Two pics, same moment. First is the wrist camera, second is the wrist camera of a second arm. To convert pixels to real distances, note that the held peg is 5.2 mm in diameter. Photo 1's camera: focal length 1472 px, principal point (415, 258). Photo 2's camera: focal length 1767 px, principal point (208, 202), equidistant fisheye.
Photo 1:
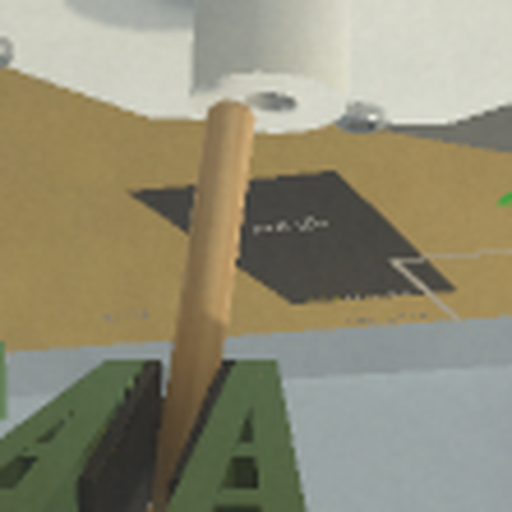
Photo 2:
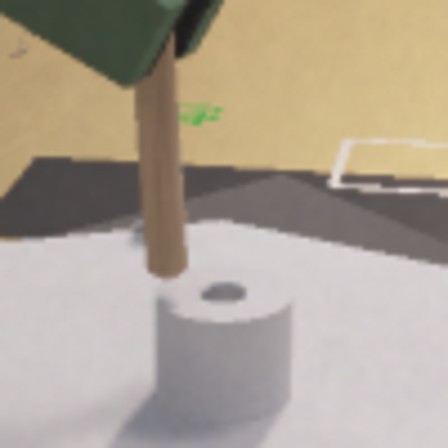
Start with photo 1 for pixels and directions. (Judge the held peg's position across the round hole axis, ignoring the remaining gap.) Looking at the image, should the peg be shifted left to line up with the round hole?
No
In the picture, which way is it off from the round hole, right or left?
left
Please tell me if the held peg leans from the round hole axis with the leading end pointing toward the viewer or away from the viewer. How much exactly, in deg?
0.7° toward
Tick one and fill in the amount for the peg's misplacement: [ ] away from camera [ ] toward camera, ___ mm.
Toward camera, 5.6 mm
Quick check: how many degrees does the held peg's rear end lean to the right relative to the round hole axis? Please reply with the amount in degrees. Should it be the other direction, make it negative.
-5.5
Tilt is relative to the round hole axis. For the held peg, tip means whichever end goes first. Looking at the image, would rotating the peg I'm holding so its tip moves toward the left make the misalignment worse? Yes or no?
No
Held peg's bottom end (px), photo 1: (232, 106)
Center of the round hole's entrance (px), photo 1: (268, 104)
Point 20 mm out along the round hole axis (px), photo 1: (263, 278)
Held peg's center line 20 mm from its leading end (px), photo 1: (206, 287)
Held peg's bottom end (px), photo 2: (167, 273)
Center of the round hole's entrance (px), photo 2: (223, 292)
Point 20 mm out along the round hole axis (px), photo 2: (222, 139)
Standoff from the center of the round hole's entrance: 2.7 mm
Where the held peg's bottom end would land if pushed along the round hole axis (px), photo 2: (168, 293)
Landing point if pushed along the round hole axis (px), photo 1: (233, 82)
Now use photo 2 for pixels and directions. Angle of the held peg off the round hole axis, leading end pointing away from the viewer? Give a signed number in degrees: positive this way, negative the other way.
4.9
